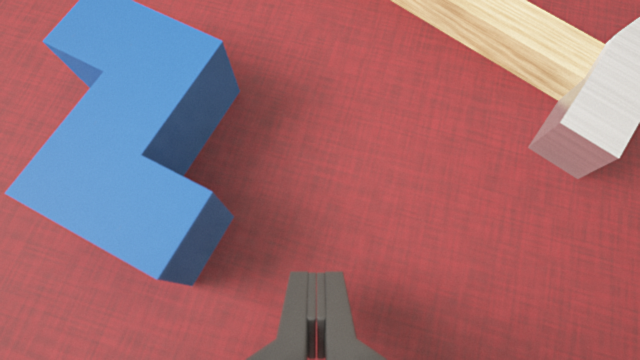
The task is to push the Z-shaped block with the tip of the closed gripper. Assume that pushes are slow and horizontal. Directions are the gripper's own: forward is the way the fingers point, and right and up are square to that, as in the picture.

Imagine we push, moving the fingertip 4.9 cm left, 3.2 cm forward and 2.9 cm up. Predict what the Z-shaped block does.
It slides along with almost no turn.
